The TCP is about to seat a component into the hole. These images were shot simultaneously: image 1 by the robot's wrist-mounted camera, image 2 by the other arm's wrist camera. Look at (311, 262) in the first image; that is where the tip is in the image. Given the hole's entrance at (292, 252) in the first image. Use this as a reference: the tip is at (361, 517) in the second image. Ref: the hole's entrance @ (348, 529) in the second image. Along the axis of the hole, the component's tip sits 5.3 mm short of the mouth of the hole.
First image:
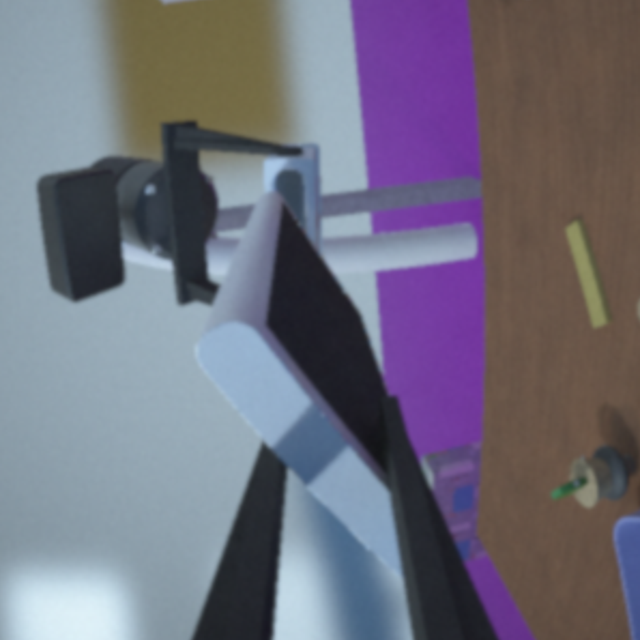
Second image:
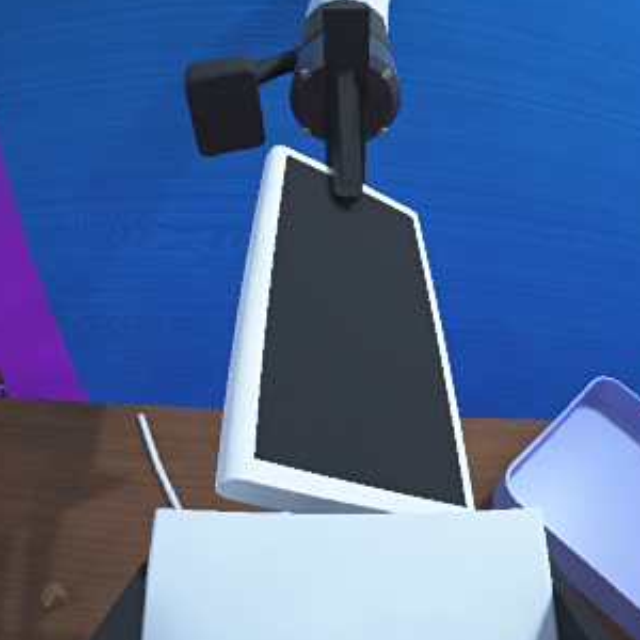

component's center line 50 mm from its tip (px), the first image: (316, 307)
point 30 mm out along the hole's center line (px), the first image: (287, 276)
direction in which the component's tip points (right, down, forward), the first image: [-0.09, -0.20, 0.98]
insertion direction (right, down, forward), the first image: [-0.03, -0.23, 0.97]
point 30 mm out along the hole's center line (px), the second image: (347, 403)
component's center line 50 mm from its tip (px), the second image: (352, 345)
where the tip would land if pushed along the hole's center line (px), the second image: (362, 539)
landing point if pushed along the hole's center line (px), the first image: (311, 258)
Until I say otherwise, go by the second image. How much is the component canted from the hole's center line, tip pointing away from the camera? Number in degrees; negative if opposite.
-3
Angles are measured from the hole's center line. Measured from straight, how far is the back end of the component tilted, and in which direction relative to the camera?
3°, away from the camera
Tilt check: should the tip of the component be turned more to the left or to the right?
left
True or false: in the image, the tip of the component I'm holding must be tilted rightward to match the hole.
False
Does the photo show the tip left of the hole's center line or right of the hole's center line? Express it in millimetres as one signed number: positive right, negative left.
2.9
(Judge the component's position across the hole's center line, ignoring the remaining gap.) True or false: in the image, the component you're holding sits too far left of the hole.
False
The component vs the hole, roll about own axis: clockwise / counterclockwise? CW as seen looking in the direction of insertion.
counterclockwise
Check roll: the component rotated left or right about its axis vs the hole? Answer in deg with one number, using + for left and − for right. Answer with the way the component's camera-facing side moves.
-31
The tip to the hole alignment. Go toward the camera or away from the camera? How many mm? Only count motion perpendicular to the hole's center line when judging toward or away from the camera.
toward, 7.6 mm
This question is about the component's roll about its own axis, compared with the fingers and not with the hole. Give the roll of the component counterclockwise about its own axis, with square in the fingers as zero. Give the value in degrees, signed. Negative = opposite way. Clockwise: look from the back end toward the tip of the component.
32
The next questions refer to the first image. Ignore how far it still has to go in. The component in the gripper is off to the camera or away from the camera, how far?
Away from the camera, 1.6 mm.
